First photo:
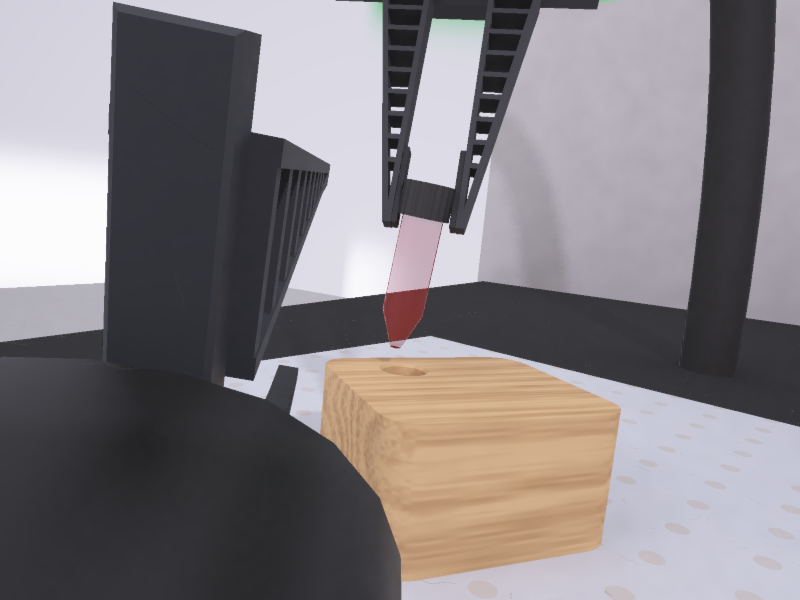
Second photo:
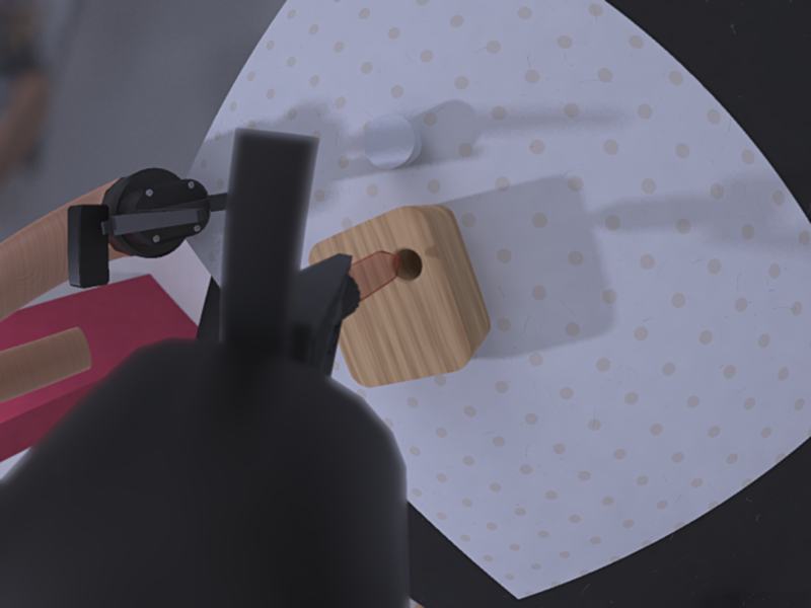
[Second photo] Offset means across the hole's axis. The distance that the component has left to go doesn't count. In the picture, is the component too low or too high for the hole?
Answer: It's too high in the picture.
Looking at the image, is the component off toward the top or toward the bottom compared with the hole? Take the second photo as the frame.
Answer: It's off toward the top of the image.
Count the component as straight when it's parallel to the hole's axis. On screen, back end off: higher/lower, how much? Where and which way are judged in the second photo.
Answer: Lower, 5°
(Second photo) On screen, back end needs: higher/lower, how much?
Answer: Higher, 5°
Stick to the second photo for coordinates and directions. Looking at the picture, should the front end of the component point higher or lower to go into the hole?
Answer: lower
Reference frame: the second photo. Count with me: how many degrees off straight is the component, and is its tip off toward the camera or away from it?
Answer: 4 degrees, toward the camera.
